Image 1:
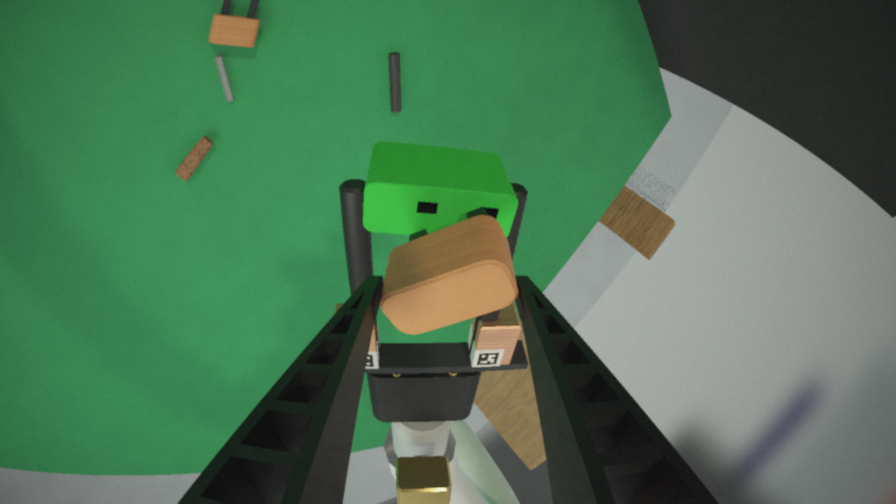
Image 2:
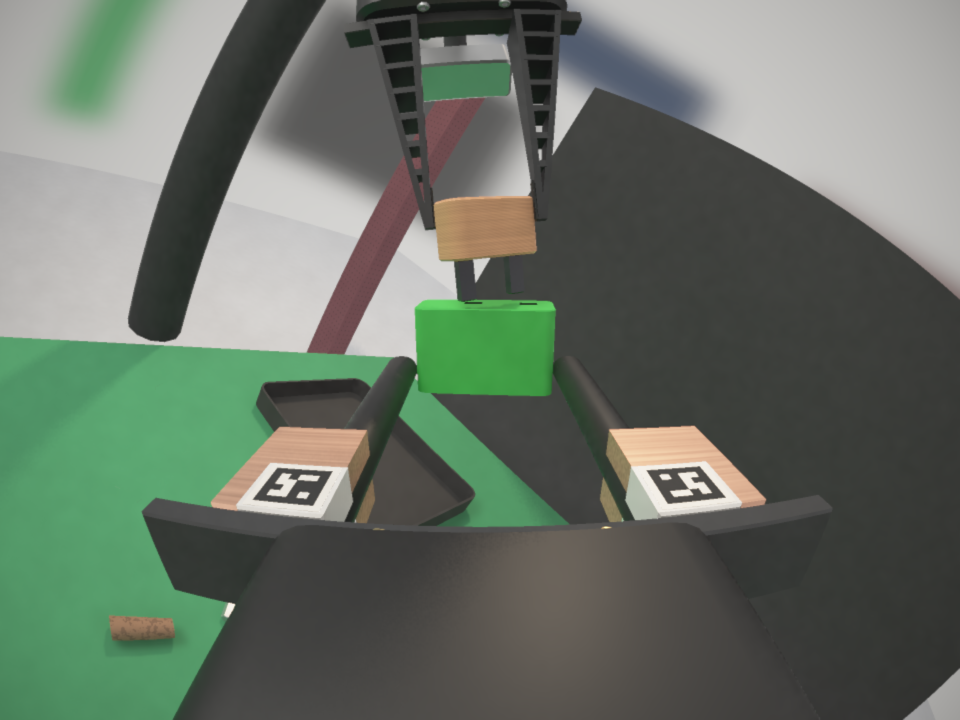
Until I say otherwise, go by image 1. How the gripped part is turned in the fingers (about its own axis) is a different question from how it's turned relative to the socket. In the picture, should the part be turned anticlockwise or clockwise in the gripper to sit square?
clockwise
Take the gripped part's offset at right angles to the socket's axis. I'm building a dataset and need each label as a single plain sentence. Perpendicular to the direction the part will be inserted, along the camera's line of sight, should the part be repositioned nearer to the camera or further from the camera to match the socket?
It should be repositioned nearer to the camera.
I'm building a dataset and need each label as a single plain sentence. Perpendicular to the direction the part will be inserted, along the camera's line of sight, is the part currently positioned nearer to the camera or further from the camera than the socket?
It is positioned further from the camera.
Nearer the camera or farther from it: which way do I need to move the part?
Nearer the camera.
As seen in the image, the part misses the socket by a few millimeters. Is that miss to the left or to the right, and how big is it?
To the left, 4.3 mm
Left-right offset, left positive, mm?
4.3 mm
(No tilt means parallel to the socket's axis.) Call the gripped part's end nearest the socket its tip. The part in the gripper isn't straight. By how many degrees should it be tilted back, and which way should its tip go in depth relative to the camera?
2.8°, tip toward the camera
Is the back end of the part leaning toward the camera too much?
Yes
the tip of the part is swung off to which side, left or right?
right
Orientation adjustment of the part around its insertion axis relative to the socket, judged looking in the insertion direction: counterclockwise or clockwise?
clockwise
